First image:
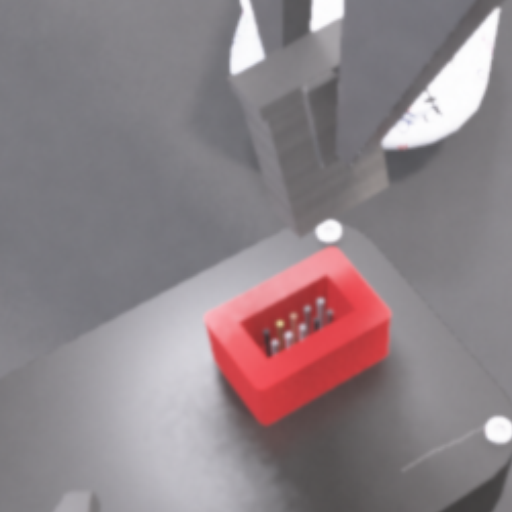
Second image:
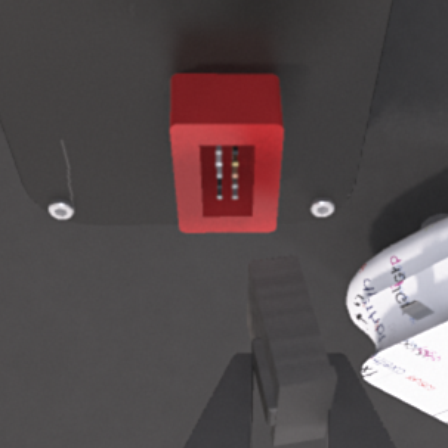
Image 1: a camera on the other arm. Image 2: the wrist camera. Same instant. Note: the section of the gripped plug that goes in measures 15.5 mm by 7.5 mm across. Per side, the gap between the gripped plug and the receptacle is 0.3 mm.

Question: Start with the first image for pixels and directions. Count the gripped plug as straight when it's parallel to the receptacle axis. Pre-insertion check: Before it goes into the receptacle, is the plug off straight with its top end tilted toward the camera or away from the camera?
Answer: Its top end is tilted 5° away from the camera.

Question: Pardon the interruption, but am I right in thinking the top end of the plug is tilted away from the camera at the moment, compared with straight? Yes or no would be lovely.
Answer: Yes

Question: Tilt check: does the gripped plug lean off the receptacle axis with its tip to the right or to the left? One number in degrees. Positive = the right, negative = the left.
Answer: 9

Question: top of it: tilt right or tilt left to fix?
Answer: right

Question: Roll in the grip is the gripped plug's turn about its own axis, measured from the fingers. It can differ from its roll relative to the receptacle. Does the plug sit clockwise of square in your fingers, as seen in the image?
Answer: Yes

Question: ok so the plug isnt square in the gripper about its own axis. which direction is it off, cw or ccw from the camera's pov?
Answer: cw

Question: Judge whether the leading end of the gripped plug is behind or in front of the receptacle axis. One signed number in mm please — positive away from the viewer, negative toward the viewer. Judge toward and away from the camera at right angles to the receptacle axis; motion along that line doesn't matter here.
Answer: 11.1

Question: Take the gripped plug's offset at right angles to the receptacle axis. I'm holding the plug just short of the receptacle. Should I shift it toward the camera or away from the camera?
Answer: I should shift it toward the camera.
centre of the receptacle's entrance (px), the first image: x=297, y=315
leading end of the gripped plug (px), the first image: x=331, y=199
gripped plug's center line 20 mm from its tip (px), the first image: x=305, y=84
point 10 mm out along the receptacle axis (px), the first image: x=294, y=274
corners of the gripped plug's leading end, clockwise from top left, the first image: x=273, y=211, x=360, y=160, x=389, y=187, x=299, y=240
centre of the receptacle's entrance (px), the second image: x=227, y=183
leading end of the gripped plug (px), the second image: x=270, y=289
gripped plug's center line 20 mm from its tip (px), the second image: x=298, y=393
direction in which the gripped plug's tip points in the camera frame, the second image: [-0.22, -0.81, 0.54]
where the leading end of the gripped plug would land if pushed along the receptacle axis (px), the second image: x=266, y=226
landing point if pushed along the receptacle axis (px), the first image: x=332, y=256
